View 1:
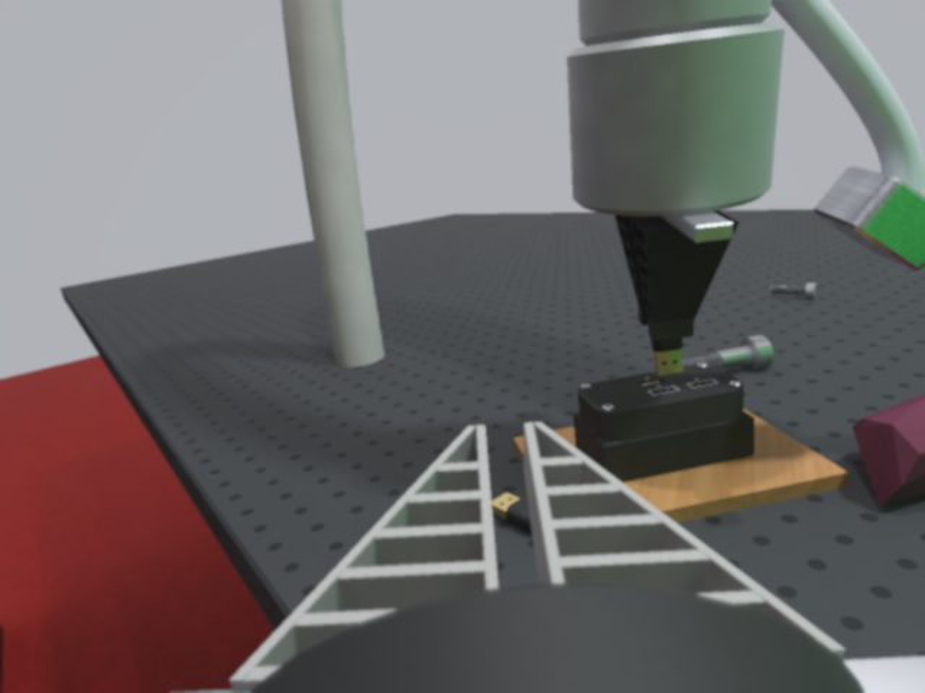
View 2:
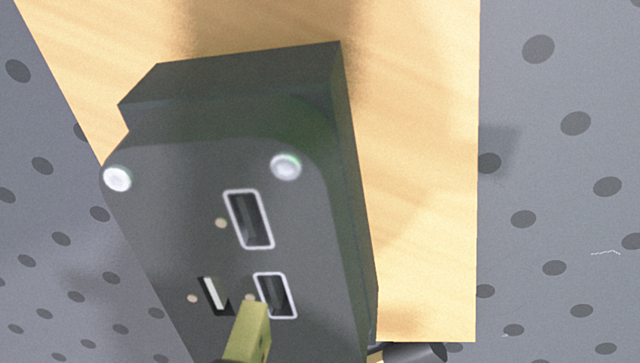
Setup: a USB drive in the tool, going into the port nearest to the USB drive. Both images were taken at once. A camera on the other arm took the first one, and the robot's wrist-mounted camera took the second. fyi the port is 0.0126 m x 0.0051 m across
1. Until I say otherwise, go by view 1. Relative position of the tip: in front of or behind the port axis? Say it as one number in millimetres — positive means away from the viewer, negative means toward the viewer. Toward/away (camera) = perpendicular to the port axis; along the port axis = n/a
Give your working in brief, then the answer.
View 1: tip at (669, 372), port at (663, 390)
View 2: tip at (257, 320), port at (275, 296)
Let g be the gap along the axis, d the offset away from view 1's camera, and s the offset to the right in view 1
s ≈ 2.7 mm
In view 1 it looks 8.8 mm out along the axis: 0.93 g + 0.38 d = 8.8
In view 2 it looks -2.1 mm across the axis (right is positive): -1.0 d + 0.06 s = -2.1
Solving: g = 8.5 mm, d = 2.3 mm
So: +2.3

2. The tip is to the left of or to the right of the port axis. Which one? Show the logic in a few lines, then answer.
Tip at (669, 372), port at (663, 390)
Gap along the axis ≈ 8.6 mm
Pushed straight in, it lands at (669, 388)
Its miss has a component of 5.9 px to the right
Scale that way ≈ 2.17 px/mm
Offset = 5.9 / 2.17 = 2.7 mm
So: right

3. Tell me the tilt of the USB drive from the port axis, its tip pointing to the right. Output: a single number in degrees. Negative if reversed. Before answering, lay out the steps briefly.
Tip at (669, 372)
10 mm back along its center line: (667, 352)
If it were straight, that would be at (668, 352)
The difference has a component of 0.9 px to the left
At about 2.21 px/mm, that's 0.9 / 2.21 = 0.4 mm
Its rear end leans asin(0.4 / 10) = 2° that way, so its tip points to the right
So: +2

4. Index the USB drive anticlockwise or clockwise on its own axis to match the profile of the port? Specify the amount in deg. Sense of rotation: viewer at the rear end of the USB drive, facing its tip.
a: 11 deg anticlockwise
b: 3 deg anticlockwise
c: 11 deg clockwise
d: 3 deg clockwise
a

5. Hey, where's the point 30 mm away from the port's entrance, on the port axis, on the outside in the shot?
(661, 331)

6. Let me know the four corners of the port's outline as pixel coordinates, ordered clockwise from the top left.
(649, 391), (673, 386), (678, 390), (653, 394)

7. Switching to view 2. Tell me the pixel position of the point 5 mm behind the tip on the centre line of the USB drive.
(250, 344)

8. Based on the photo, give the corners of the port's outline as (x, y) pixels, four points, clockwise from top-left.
(255, 274), (281, 274), (294, 316), (270, 316)

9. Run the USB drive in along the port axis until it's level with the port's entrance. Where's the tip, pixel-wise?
(267, 284)
